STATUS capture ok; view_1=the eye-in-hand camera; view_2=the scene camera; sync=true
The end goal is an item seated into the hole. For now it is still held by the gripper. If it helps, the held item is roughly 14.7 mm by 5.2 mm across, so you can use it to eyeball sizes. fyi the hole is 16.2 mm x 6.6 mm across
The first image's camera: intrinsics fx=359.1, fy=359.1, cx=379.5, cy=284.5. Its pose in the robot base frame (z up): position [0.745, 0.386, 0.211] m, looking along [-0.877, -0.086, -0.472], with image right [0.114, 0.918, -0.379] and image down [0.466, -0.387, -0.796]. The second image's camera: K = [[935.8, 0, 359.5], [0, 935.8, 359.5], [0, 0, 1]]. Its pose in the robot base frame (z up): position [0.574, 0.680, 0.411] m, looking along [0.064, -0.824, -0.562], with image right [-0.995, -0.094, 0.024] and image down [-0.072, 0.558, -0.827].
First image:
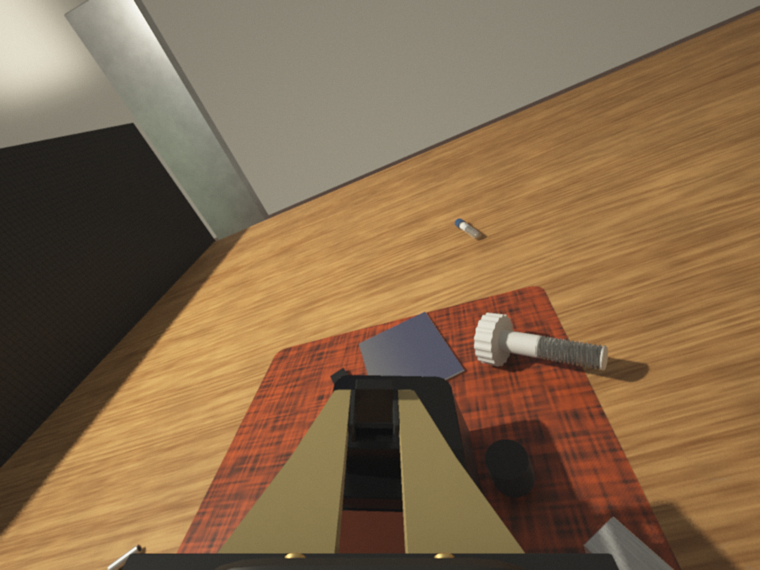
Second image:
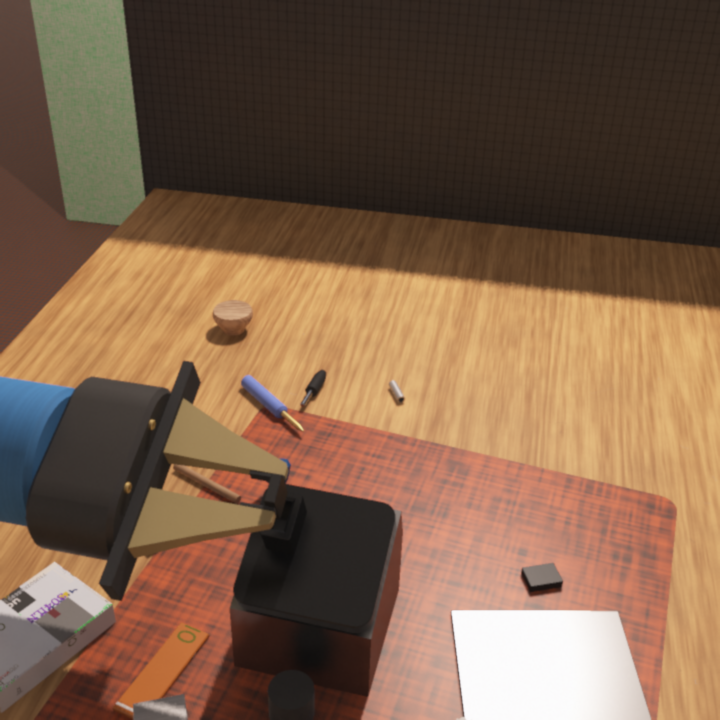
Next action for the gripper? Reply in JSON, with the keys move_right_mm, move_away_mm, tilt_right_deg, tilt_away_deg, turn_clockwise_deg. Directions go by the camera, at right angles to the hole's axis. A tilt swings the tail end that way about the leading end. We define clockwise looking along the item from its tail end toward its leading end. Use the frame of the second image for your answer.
{"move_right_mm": -0.1, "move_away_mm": 0.0, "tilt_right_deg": 0, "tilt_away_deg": 1, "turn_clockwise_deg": 2}
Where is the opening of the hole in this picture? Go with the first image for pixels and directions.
(374, 432)
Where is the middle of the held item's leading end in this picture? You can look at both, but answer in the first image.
(374, 417)
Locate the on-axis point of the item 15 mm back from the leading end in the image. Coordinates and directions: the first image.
(374, 392)
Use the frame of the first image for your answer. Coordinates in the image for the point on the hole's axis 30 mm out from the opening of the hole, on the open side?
(373, 383)
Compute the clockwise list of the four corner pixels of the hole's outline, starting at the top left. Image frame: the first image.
(356, 425), (392, 426), (392, 439), (355, 438)
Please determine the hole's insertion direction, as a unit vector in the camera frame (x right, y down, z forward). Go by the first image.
[0.00, 0.85, 0.52]
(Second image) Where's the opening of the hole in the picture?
(281, 513)
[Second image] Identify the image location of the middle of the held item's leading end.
(278, 505)
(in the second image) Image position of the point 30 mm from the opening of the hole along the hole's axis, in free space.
(272, 486)
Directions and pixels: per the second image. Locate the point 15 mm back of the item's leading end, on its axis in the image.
(274, 492)
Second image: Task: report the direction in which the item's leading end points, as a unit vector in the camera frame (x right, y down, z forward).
[0.07, 0.54, 0.84]
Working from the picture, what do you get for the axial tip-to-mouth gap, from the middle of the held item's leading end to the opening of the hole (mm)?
10
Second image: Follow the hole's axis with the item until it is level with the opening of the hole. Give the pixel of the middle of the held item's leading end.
(281, 513)
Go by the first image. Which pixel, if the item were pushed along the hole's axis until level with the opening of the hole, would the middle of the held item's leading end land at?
(374, 432)
